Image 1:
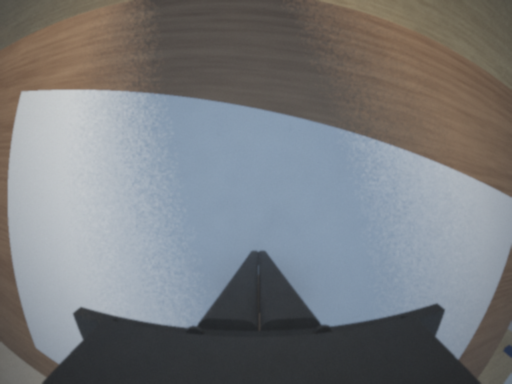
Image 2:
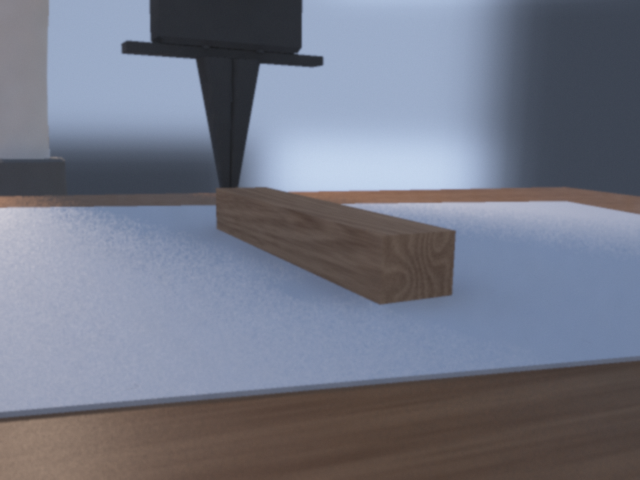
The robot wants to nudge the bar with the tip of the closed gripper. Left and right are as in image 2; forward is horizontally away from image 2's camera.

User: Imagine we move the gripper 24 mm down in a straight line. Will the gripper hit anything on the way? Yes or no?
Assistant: Yes
